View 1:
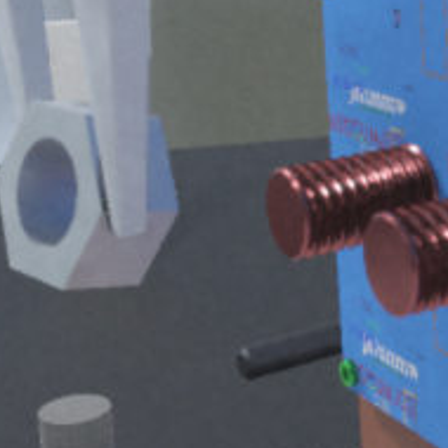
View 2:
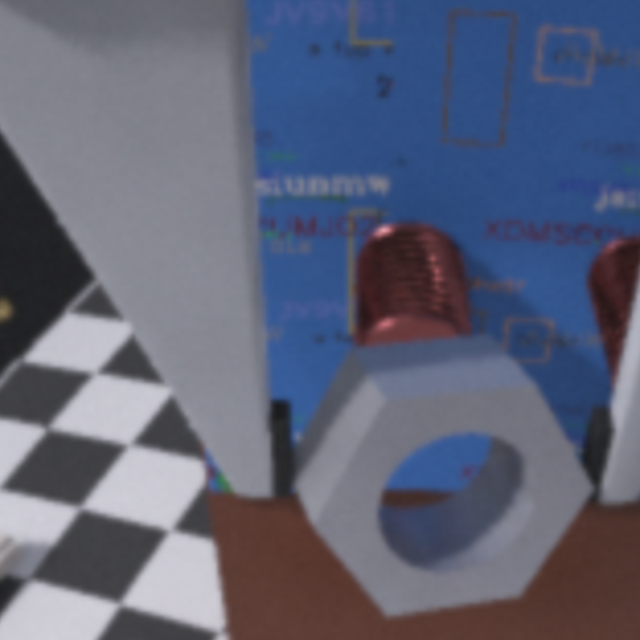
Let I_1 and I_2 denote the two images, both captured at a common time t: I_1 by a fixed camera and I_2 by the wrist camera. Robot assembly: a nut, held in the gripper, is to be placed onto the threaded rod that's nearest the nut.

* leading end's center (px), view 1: (123, 192)
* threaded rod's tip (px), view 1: (284, 214)
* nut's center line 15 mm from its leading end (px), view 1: (55, 192)
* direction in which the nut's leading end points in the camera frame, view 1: [0.69, 0.07, 0.72]
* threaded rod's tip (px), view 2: (414, 363)
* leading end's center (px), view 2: (419, 444)
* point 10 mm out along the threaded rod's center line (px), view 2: (416, 400)
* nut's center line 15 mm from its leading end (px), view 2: (453, 497)
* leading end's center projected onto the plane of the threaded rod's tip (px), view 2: (412, 310)
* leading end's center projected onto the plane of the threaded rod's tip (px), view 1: (279, 163)
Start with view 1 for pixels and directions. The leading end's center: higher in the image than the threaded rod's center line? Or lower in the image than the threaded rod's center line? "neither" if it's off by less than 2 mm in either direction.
higher
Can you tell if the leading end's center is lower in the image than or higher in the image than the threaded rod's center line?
higher
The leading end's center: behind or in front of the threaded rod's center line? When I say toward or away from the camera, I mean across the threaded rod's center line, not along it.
in front
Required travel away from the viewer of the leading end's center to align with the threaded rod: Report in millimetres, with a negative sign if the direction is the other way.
2.2
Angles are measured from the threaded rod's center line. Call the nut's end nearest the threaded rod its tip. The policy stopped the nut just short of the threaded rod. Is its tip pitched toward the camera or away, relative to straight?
Its tip is pitched away from the camera.
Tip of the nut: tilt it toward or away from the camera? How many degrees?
Toward, 18°
